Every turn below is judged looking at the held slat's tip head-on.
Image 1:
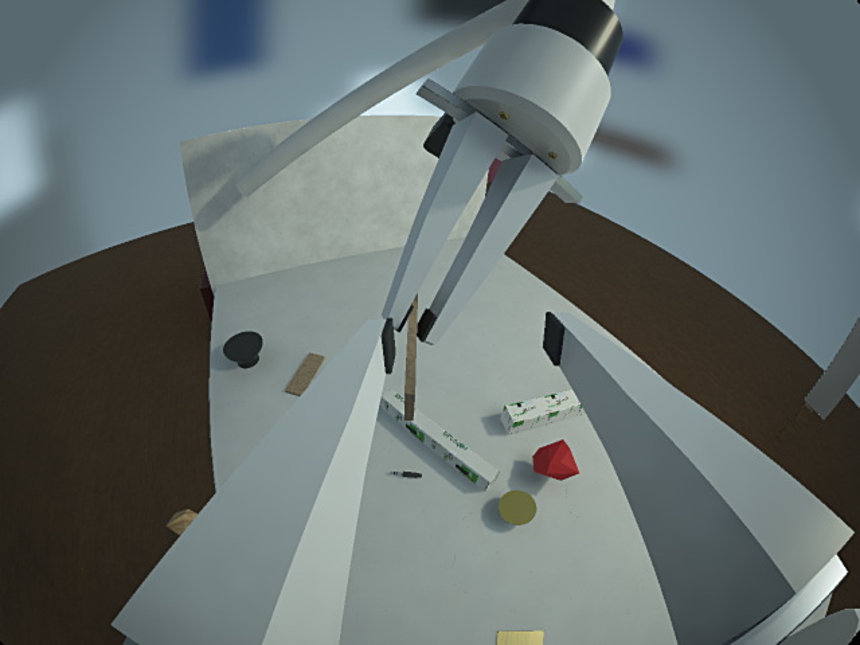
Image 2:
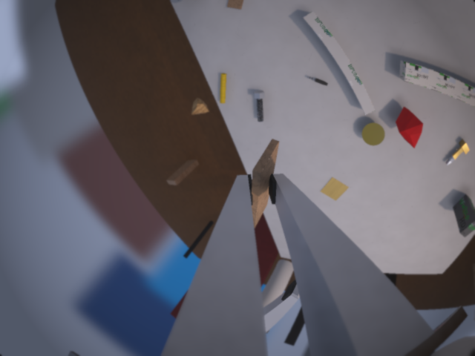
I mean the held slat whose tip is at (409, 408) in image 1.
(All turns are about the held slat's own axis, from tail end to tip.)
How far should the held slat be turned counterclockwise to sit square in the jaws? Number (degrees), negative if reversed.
-30
